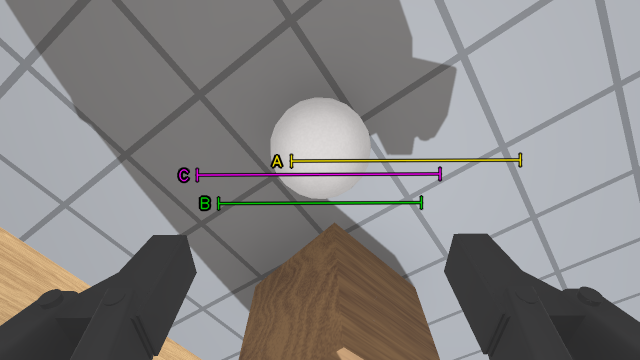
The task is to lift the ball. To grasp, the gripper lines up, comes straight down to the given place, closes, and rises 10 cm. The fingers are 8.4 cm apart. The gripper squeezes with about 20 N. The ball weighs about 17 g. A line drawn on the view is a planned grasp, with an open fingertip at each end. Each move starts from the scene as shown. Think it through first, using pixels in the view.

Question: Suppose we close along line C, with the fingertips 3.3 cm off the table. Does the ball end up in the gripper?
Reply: Open fingertips: [197, 175] and [440, 173]
Way in: clear.
The fingers overlap it by 0.5 cm from their tips.
They meet a corner or a slope.
That's too steep for friction to hold.
Answer: No.

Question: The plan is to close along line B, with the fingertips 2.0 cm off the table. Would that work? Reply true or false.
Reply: Open fingertips: [218, 203] and [421, 202]
Way in: clear.
The fingers overlap it by 1.0 cm from their tips.
They only catch its edge, so the first finger pushes it aside.
Answer: false
